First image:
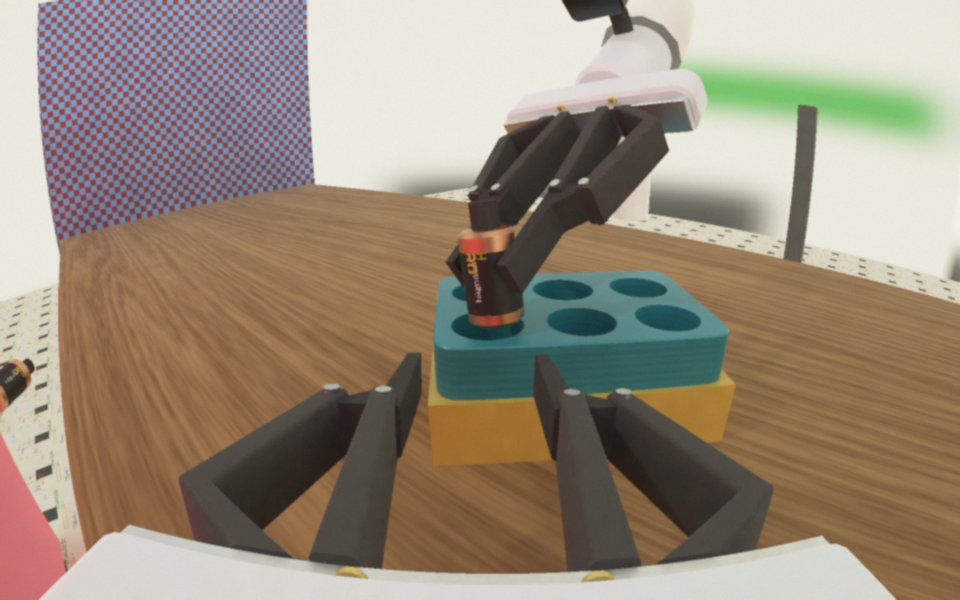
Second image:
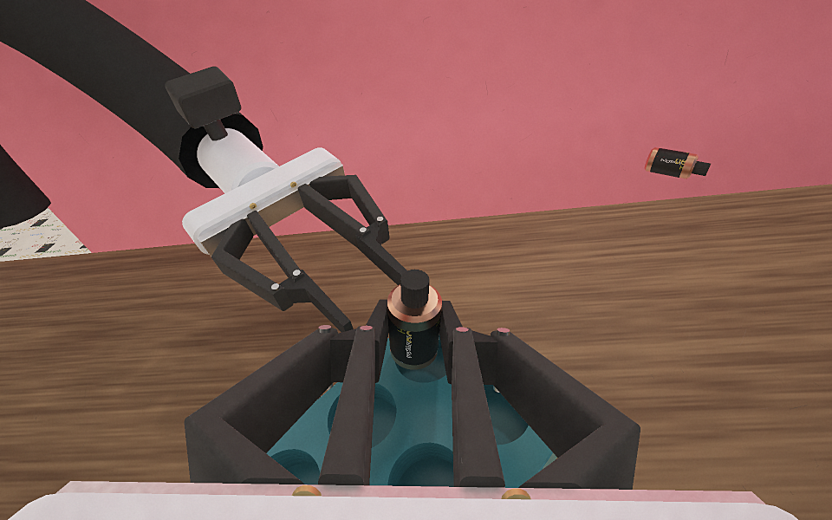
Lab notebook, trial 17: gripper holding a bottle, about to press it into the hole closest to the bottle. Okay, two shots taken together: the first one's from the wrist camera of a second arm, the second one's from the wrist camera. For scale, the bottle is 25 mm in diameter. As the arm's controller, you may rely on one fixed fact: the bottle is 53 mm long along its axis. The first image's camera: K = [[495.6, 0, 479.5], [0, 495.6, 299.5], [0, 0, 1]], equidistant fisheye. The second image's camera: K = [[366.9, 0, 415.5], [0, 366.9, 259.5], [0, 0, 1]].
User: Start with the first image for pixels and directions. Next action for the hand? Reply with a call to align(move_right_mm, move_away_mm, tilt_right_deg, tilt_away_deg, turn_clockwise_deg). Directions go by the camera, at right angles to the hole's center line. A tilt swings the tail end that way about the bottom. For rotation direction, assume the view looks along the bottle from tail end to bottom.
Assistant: align(-4.3, 3.8, 6, -5, 0)
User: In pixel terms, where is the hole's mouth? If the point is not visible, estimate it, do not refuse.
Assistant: (487, 324)
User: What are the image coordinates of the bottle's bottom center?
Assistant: (497, 320)
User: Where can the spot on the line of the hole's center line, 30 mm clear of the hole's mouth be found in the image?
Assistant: (486, 261)
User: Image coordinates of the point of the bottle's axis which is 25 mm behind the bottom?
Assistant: (490, 266)
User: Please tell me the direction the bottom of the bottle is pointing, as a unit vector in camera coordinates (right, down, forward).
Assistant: [0.12, 0.96, 0.27]
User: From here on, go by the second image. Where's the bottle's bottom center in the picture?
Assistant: (413, 350)
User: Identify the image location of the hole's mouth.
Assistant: (425, 353)
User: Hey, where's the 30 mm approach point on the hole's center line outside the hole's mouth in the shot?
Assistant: (418, 318)
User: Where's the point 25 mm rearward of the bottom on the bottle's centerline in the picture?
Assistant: (414, 320)
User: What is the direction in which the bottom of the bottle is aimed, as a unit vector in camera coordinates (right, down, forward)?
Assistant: [-0.01, 0.74, 0.67]
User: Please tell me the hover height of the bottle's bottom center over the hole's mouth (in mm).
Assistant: 4 mm
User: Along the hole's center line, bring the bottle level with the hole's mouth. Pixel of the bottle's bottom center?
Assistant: (414, 354)
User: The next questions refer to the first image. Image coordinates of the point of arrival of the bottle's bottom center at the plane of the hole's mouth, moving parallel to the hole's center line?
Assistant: (497, 328)
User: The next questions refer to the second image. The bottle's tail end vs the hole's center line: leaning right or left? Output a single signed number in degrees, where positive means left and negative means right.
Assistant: -8
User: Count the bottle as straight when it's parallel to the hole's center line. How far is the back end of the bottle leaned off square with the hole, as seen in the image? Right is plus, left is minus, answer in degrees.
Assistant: 8°
